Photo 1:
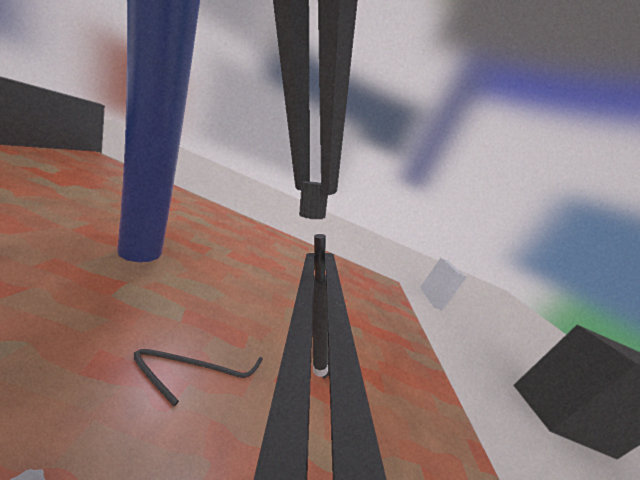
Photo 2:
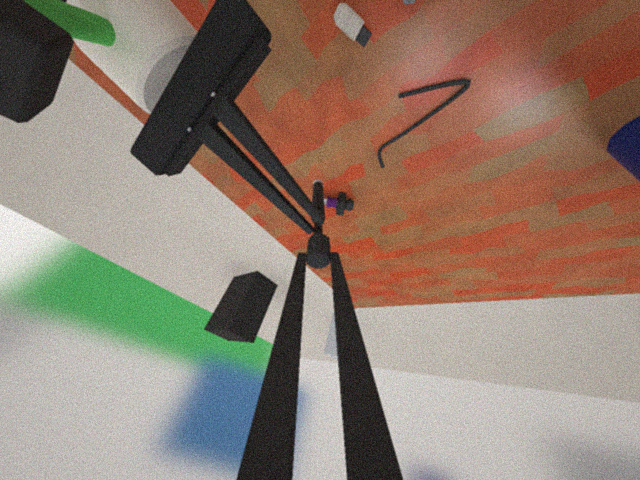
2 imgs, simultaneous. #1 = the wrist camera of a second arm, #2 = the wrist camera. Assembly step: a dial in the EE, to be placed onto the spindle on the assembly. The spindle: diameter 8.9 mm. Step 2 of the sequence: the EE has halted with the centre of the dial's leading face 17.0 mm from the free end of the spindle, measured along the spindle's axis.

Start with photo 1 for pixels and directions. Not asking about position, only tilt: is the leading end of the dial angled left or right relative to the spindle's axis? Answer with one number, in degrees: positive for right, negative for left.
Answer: -6
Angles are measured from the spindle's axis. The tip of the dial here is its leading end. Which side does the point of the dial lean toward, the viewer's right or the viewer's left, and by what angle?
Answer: The viewer's left, 6°
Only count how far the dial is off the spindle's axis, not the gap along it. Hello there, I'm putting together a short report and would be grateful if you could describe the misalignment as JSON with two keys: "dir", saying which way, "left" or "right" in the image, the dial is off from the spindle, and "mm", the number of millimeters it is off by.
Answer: {"dir": "left", "mm": 5}
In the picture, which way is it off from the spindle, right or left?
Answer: left
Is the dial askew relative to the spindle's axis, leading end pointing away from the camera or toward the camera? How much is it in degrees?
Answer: Toward, 4 deg
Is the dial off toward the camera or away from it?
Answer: toward
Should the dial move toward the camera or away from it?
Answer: away
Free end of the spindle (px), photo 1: (319, 235)
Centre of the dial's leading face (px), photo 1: (312, 216)
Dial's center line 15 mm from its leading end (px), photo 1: (314, 194)
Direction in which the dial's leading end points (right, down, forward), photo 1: [-0.11, 0.94, 0.34]
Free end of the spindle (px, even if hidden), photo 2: (318, 237)
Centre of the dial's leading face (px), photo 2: (319, 241)
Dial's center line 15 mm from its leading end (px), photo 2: (318, 254)
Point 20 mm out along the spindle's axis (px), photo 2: (318, 250)
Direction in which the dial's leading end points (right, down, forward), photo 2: [0.03, -0.64, 0.76]
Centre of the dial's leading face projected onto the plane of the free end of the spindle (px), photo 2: (318, 231)
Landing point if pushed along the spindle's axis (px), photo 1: (312, 238)
